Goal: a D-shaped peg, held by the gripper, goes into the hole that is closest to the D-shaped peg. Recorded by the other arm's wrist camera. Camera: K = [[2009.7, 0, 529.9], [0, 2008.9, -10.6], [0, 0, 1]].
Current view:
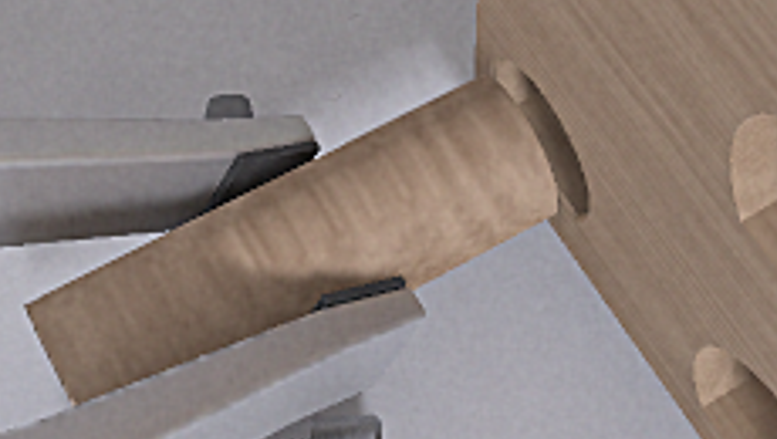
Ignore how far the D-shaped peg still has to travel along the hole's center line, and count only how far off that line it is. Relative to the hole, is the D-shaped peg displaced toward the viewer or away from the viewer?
Away from the viewer
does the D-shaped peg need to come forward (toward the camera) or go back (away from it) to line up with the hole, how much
forward, 5.8 mm
